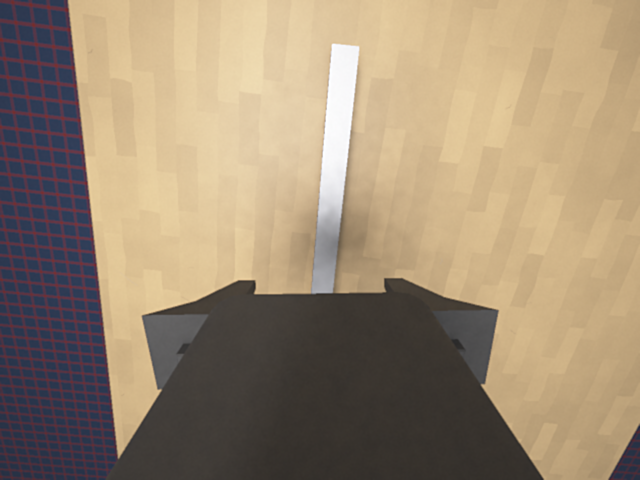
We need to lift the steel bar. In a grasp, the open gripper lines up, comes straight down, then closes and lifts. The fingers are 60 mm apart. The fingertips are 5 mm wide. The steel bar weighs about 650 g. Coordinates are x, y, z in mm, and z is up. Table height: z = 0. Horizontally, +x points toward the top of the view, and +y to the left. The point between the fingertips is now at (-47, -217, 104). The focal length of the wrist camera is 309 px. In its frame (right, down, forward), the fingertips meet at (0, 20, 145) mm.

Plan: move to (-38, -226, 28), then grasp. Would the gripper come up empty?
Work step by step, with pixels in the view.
Open fingertips: (289, 223) and (375, 222)
Their height above the table: 28 mm
Way in: clear.
Between the pads: nothing. They close 4 mm short of it.
Answer: Yes
